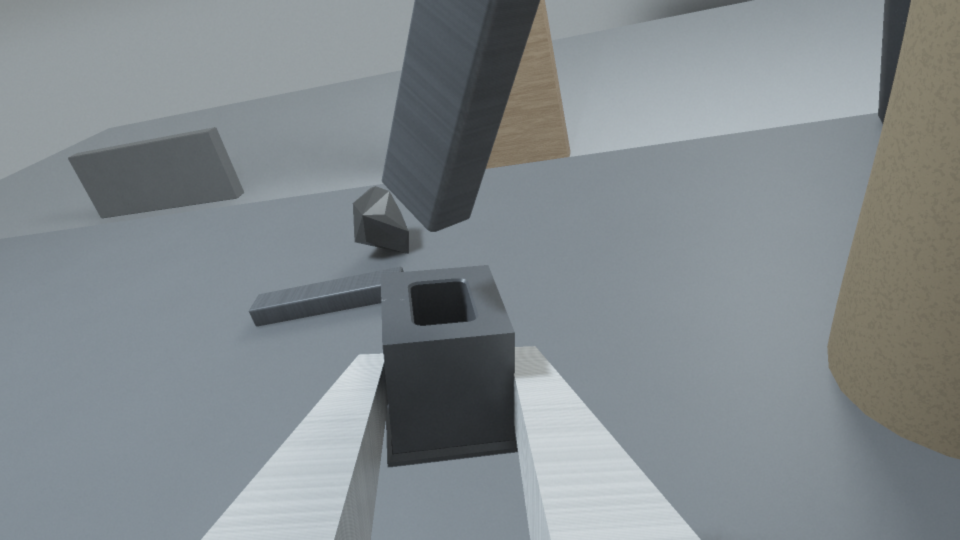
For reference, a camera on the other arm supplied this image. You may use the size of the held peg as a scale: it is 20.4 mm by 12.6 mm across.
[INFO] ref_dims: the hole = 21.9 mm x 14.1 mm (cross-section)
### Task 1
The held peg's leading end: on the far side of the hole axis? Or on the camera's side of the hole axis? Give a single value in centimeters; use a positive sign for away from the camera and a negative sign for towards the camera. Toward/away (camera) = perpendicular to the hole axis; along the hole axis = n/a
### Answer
0.79
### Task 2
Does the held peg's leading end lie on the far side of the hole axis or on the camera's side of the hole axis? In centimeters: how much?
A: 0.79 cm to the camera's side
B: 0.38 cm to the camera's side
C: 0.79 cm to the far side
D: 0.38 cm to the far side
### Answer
C
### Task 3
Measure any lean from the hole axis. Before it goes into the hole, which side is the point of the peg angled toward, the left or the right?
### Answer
It's angled toward the left.
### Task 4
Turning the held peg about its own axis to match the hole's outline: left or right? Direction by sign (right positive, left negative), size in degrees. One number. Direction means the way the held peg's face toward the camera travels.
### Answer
-34.7
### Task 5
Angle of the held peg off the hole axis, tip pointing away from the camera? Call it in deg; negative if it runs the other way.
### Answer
22.5
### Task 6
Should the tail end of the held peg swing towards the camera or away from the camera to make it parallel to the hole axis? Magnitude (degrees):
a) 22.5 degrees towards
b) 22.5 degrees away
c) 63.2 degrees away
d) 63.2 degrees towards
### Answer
b
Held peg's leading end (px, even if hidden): [425, 200]
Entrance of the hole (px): [441, 300]
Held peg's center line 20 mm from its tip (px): [442, 130]
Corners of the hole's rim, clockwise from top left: [409, 283], [465, 278], [477, 319], [414, 325]
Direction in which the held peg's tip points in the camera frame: [-0.25, 0.68, 0.70]
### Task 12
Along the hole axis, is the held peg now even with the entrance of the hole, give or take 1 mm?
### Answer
No
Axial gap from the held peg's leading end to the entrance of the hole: 2.24 cm
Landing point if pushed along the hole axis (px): [430, 286]
